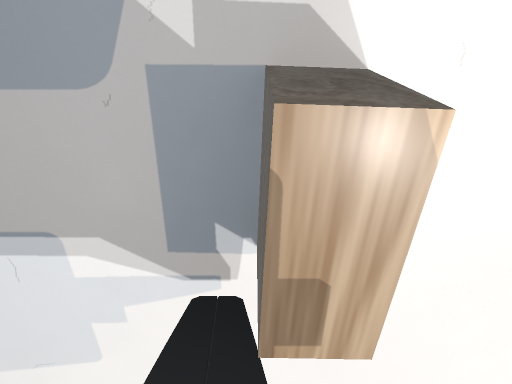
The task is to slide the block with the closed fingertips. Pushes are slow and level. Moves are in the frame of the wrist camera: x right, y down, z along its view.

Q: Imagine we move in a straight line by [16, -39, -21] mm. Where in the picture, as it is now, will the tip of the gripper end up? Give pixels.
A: [278, 161]

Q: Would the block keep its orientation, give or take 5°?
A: Yes.
